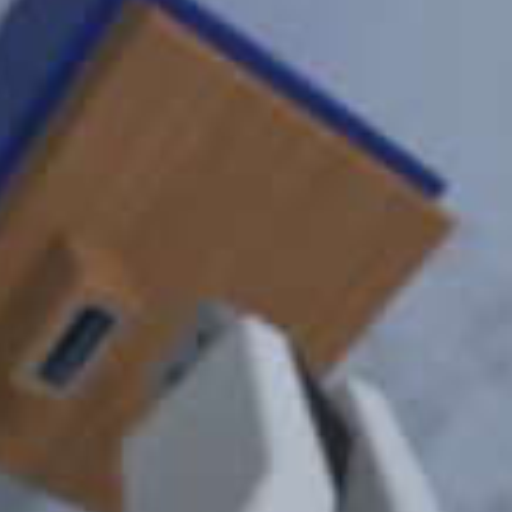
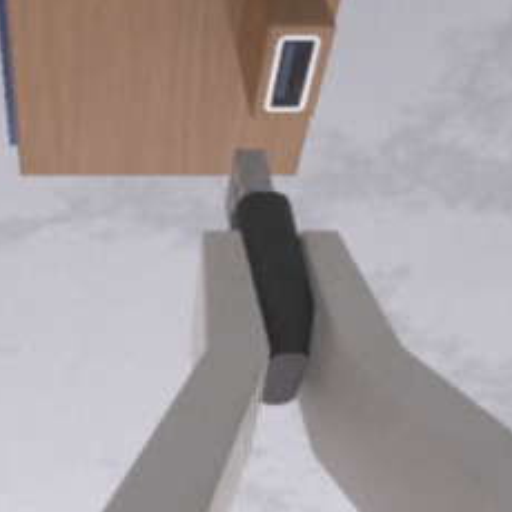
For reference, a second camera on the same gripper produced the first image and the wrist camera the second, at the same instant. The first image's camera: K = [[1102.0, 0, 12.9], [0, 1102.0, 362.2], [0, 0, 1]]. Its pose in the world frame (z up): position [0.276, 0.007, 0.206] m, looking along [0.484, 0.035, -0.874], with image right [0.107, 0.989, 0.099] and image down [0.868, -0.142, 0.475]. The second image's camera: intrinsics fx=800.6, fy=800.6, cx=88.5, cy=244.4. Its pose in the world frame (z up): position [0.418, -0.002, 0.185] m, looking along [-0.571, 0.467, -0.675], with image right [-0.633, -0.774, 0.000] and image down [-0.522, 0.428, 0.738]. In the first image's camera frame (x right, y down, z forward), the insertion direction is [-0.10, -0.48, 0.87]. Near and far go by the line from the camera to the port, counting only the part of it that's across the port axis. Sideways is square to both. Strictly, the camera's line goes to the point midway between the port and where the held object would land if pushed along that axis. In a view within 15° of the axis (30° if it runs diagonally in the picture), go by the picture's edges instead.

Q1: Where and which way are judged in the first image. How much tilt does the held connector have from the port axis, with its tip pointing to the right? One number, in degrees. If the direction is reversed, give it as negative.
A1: 0
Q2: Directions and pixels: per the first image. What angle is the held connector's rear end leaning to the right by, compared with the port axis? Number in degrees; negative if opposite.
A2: 0
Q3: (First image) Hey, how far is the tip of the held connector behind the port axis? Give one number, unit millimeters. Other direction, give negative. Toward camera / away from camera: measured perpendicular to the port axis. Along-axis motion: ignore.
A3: -0.5
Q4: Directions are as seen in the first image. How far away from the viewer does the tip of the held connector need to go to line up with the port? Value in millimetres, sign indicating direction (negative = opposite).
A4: 0.5
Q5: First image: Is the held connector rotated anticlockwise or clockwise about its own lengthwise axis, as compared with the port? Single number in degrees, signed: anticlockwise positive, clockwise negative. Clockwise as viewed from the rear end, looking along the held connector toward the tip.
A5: 0
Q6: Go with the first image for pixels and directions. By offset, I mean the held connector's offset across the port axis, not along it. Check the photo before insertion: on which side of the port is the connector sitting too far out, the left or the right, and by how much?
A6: The right, 13.3 mm
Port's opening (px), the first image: (74, 347)
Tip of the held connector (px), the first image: (191, 342)
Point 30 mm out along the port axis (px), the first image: (117, 483)
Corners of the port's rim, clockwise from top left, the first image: (86, 301), (117, 318), (62, 392), (31, 376)
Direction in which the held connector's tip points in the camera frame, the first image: [-0.10, -0.47, 0.88]
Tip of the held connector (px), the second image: (243, 177)
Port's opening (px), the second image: (291, 75)
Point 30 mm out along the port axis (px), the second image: (332, 216)
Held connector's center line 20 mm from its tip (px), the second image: (263, 278)
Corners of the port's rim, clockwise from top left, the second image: (283, 39), (316, 39), (299, 107), (269, 107)
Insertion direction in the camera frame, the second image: [0.00, -0.74, 0.68]
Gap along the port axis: 10.6 mm
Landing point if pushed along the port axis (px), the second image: (235, 133)
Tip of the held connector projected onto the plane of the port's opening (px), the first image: (171, 303)
